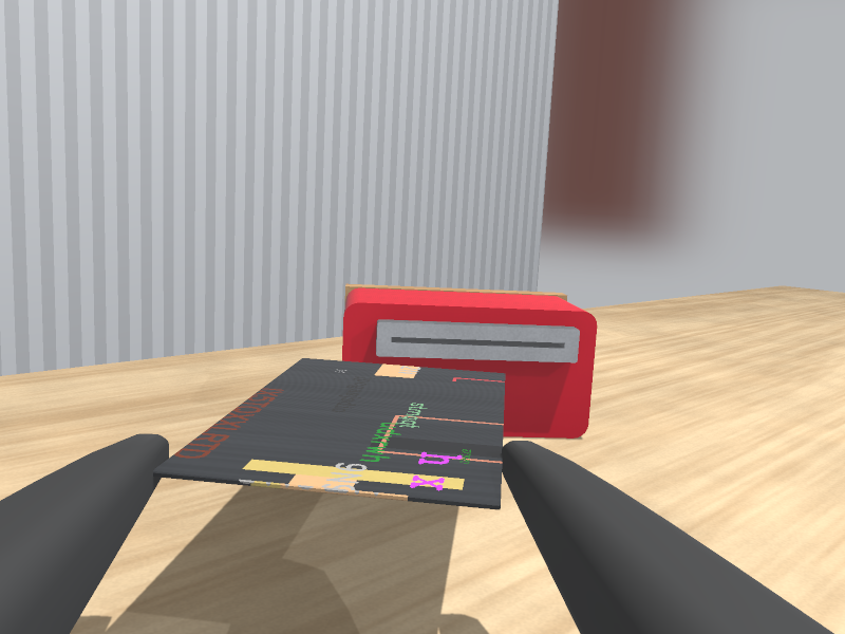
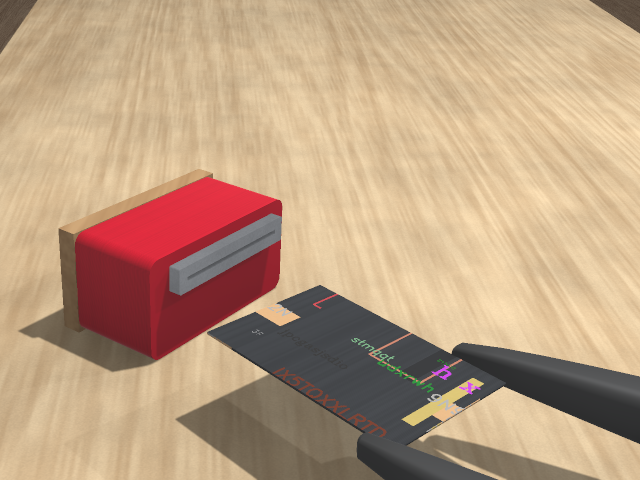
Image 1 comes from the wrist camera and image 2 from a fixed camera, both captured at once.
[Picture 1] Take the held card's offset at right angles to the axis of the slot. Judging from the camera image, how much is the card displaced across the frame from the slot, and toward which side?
26 mm toward the left

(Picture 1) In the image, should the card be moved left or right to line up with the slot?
Right

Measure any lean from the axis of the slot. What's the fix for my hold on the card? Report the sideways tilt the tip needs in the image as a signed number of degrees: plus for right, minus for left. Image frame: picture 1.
-11°

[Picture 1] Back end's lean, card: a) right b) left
b

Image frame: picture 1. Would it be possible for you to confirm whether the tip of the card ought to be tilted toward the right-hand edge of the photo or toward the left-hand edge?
It ought to be tilted toward the left-hand edge.

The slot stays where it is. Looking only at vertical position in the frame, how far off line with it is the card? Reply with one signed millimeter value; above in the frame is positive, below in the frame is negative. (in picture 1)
+1 mm
